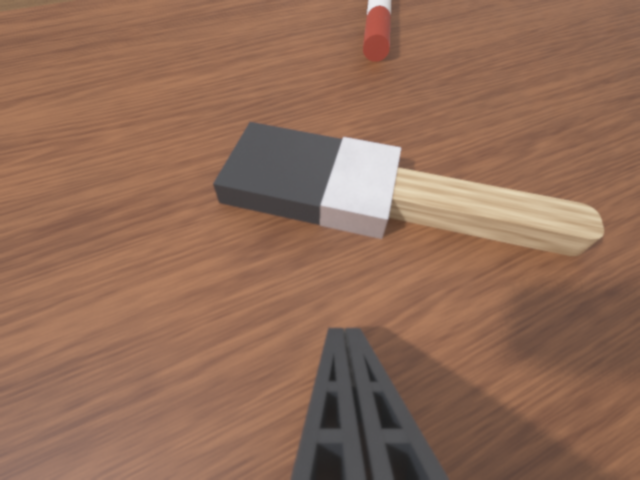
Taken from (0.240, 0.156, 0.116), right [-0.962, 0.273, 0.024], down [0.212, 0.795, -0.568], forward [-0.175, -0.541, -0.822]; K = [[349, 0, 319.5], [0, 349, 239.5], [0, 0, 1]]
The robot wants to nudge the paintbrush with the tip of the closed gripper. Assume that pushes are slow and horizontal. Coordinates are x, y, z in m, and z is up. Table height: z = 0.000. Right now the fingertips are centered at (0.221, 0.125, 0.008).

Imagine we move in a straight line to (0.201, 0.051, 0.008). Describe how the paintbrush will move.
It slides, and turns clockwise by about 20° (seen from above).

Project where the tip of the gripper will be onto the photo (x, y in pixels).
(335, 170)
